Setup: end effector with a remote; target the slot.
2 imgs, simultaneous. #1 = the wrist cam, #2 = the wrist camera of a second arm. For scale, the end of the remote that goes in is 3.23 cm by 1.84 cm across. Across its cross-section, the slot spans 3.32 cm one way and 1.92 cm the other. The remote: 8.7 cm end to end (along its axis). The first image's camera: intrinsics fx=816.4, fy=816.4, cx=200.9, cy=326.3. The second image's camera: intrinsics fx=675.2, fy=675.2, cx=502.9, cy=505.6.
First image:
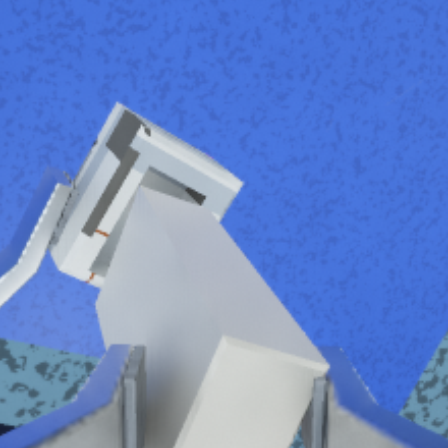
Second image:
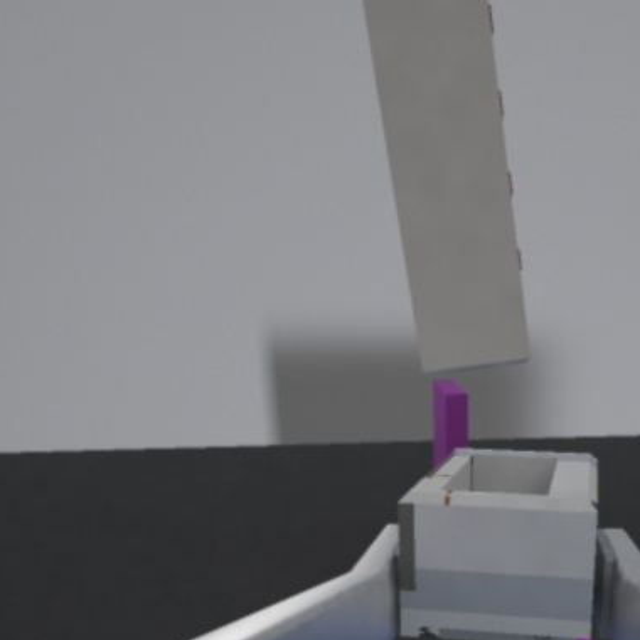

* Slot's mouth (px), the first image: (147, 233)
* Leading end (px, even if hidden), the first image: (151, 256)
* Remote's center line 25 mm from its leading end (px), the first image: (168, 294)
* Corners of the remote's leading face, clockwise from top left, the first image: (141, 188), (204, 210), (159, 319), (99, 301)
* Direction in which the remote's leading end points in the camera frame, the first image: [-0.21, -0.41, 0.89]
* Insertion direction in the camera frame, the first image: [-0.34, -0.45, 0.82]
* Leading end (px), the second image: (476, 364)
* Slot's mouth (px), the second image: (505, 472)
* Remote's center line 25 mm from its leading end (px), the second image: (457, 226)
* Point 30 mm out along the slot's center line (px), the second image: (508, 316)
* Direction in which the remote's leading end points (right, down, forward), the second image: [0.13, 0.96, 0.26]
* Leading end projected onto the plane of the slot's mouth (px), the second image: (476, 471)
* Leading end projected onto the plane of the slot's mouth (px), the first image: (128, 226)

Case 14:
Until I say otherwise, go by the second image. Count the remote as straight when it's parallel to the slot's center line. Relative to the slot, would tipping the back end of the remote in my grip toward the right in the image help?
Yes

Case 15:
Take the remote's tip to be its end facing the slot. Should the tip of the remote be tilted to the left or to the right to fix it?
The tip should be tilted to the left.

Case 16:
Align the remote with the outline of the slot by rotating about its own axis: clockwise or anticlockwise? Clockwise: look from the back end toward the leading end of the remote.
Clockwise

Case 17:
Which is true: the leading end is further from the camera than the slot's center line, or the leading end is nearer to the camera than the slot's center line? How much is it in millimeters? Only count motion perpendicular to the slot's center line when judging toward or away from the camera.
0.2 mm further

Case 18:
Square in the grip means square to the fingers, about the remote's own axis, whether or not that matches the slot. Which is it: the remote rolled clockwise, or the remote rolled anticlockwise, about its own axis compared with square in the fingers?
Clockwise

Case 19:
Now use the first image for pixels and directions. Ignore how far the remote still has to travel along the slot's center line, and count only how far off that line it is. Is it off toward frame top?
Yes

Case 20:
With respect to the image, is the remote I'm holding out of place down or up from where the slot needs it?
up
